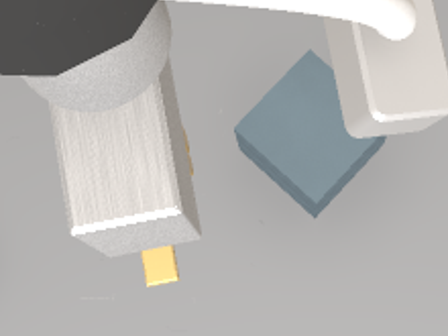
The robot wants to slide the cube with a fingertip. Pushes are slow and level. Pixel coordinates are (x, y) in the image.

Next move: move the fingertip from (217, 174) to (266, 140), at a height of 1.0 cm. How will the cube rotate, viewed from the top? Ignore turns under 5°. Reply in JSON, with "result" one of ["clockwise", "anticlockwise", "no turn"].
{"result": "clockwise"}
